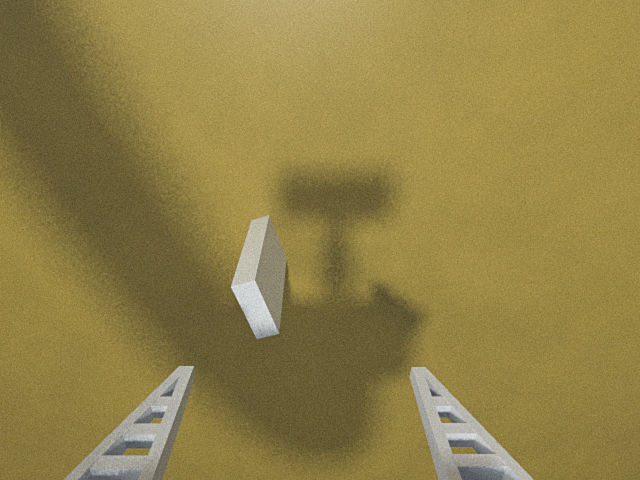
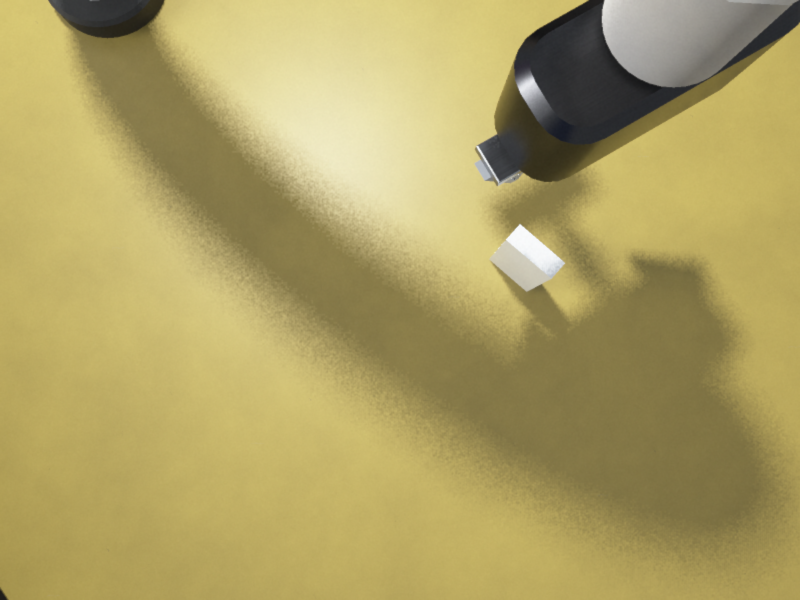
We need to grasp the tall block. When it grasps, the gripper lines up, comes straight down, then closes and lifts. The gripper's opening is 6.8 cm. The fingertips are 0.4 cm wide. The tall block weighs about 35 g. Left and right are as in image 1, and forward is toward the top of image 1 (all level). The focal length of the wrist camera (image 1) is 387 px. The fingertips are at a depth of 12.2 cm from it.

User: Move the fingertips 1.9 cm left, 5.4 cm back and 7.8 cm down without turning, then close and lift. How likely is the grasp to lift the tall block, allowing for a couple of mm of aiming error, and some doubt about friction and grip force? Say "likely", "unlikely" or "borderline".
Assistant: borderline
